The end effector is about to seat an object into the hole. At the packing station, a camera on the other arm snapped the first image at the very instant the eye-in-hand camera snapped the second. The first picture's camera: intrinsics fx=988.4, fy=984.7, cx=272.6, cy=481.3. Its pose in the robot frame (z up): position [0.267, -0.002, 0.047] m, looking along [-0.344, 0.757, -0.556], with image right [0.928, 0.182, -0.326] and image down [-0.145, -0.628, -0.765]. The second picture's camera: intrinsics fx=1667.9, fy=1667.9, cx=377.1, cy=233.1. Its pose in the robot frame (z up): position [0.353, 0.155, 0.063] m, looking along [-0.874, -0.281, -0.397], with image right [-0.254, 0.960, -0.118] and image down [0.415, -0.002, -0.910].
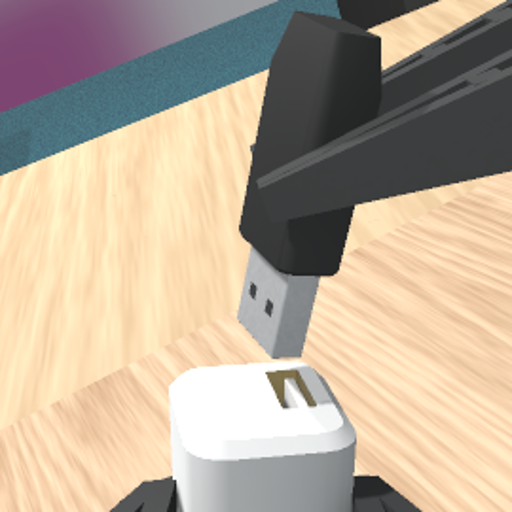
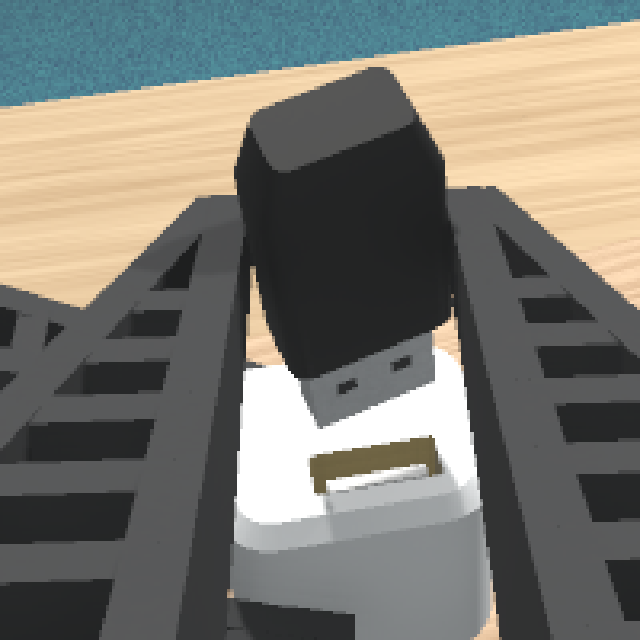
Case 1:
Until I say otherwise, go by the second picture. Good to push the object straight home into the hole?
Not yet. Swing the object's rear end 10 degrees farther from the camera, pivoting on its leading end. Twist it 13 degrees clockwise, as seen from its rear end. Shift the object 3.2 mm closer to the camera. Then guide it straight in.
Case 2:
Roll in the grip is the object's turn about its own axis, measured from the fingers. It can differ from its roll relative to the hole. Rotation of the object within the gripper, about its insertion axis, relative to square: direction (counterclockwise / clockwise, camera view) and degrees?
counterclockwise, 22°
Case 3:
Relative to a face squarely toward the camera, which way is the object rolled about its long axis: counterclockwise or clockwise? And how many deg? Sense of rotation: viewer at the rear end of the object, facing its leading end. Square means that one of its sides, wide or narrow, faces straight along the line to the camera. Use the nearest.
17 degrees counterclockwise
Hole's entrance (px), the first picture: [290, 388]
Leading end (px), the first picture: [267, 338]
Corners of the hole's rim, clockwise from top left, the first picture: [264, 371], [297, 369], [317, 406], [282, 409]
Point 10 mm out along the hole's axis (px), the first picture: [292, 320]
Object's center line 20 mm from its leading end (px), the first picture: [299, 192]
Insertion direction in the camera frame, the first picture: [-0.02, 0.86, 0.51]
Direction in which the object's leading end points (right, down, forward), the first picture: [-0.20, 0.83, 0.52]
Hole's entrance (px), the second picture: [375, 465]
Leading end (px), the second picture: [368, 387]
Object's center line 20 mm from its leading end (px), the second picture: [352, 266]
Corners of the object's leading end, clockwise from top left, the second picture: [300, 393], [417, 344], [437, 381], [318, 431]
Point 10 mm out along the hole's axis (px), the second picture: [370, 396]
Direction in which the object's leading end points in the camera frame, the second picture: [0.06, 0.58, 0.81]
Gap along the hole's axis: 7.5 mm
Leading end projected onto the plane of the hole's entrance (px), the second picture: [372, 438]
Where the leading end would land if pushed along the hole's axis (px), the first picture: [267, 389]
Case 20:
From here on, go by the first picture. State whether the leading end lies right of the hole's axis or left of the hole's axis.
Left
